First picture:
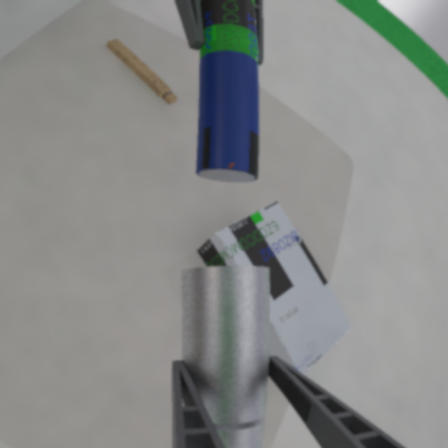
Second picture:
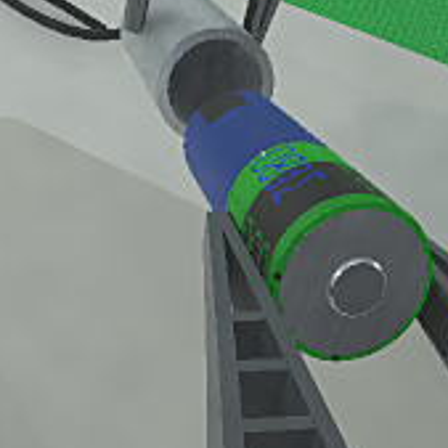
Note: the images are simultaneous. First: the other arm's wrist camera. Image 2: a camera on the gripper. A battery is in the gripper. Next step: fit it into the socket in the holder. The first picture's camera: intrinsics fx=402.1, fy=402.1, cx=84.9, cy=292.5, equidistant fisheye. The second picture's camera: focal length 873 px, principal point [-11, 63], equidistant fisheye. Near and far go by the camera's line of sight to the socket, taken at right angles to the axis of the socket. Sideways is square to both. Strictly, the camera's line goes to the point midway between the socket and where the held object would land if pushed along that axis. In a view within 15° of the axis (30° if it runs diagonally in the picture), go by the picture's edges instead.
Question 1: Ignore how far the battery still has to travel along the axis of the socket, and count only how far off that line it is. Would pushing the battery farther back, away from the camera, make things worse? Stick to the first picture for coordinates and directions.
Yes
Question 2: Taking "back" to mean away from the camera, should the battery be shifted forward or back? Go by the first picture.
forward
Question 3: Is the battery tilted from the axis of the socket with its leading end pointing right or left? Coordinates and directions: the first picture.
left
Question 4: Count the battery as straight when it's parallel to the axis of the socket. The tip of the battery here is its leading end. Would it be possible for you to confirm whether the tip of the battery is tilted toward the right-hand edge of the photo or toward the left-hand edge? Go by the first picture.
It is tilted toward the left-hand edge.
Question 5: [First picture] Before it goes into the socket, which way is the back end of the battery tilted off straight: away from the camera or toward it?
The back end is tilted 4° toward the camera.
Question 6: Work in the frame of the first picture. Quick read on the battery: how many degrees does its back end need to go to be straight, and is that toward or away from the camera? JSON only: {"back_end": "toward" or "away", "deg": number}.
{"back_end": "away", "deg": 4}
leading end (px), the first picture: [226, 176]
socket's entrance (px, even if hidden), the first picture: [225, 269]
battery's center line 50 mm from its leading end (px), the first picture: [228, 44]
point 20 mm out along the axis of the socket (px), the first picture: [222, 206]
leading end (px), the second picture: [236, 142]
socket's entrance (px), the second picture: [216, 86]
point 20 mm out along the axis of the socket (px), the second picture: [239, 117]
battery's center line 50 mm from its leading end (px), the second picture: [309, 229]
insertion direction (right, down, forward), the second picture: [0.00, -0.29, 0.96]
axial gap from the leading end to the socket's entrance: 30.8 mm
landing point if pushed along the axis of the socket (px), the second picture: [200, 92]
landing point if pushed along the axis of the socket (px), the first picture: [232, 269]
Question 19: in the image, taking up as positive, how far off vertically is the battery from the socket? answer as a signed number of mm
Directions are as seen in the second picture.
-1.3 mm
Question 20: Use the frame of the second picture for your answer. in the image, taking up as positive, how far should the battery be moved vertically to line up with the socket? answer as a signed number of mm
+1.3 mm
